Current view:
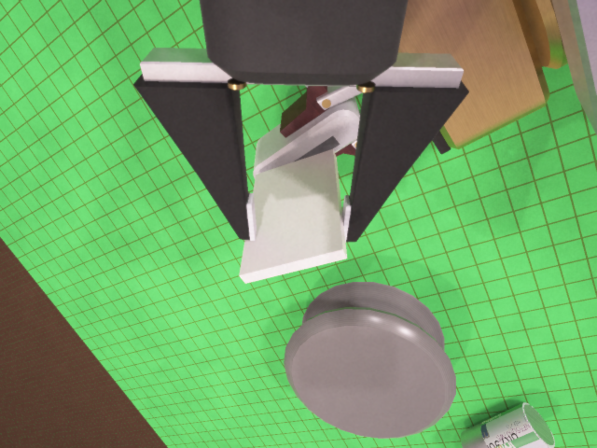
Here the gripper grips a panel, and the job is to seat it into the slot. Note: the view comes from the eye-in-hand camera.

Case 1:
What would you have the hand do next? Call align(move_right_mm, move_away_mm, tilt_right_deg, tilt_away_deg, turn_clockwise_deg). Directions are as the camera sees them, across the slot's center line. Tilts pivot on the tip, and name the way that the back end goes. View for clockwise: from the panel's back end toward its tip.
align(3.5, 0.4, 2, 2, -16)
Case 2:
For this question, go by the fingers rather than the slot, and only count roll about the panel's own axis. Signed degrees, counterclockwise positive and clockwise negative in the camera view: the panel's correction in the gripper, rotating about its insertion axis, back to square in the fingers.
-23°
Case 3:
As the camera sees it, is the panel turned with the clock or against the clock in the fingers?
against
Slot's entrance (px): (301,162)
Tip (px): (295,165)
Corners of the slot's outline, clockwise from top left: (266,179), (332,135), (340,144), (274,186)
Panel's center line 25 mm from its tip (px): (294,196)
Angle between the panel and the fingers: 90°
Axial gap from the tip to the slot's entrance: 3.3 mm
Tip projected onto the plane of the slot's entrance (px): (295,162)
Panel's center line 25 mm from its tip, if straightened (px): (295,197)
